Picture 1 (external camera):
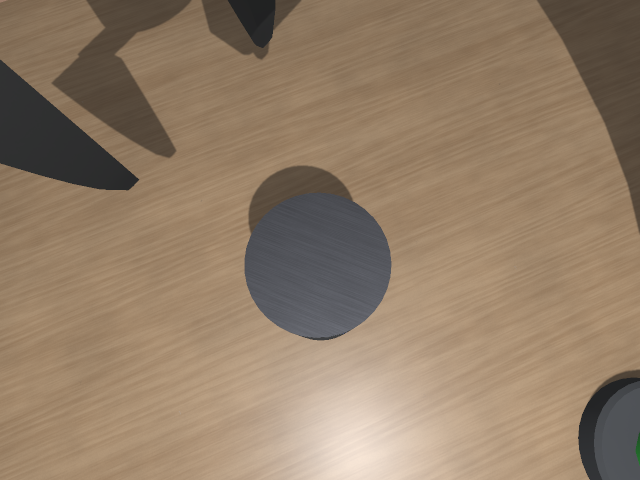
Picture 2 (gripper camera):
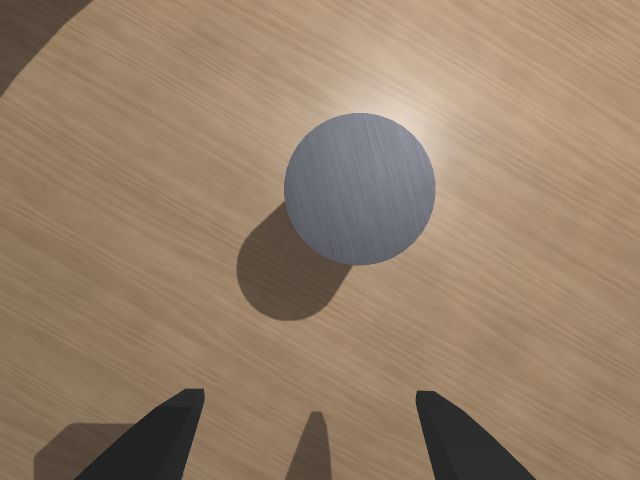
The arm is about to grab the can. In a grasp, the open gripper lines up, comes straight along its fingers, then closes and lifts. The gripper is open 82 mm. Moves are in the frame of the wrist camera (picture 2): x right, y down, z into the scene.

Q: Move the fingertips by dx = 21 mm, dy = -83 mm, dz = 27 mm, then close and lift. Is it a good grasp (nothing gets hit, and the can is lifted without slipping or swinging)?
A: Yes

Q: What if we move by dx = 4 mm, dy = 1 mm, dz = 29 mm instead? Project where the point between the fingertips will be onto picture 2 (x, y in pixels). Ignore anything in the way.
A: (321, 370)

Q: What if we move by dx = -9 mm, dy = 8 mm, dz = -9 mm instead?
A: (284, 426)

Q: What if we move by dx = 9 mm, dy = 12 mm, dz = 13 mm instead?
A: (333, 407)

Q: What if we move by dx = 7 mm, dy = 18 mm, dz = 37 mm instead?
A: (326, 397)
